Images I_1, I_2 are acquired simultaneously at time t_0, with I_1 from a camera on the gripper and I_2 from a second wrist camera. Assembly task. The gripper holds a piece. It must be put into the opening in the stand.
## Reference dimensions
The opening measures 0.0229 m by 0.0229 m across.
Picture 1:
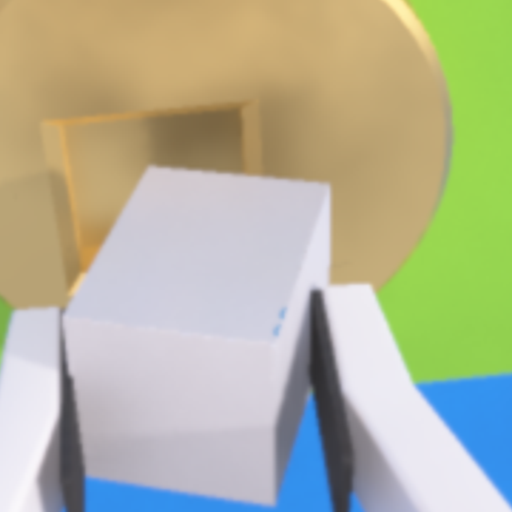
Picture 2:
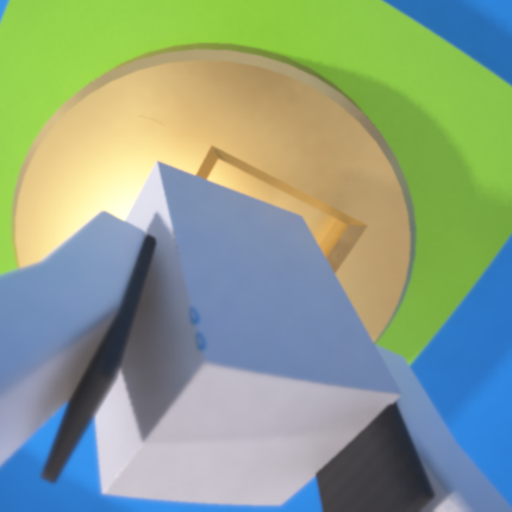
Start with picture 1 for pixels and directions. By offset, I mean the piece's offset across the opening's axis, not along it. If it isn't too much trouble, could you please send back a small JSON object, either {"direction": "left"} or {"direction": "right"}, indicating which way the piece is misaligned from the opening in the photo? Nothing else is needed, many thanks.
{"direction": "right"}

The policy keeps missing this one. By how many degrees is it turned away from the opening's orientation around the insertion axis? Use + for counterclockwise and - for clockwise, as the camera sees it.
-2°

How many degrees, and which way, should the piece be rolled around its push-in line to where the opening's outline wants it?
2° counterclockwise.

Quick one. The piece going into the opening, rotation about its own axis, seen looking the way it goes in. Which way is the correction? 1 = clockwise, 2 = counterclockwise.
2

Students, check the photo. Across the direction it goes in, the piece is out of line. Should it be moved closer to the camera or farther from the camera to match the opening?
Closer

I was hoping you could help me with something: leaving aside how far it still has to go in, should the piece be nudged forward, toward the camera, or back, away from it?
forward

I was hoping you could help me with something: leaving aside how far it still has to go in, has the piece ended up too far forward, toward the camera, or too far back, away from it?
back

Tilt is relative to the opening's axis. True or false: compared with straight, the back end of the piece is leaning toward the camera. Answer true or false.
true

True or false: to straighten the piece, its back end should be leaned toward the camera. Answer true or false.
false

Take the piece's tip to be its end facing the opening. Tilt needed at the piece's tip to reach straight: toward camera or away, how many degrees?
Toward, 3°

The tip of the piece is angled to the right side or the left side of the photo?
It is angled to the right side.

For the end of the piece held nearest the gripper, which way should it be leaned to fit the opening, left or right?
right

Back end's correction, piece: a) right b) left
a
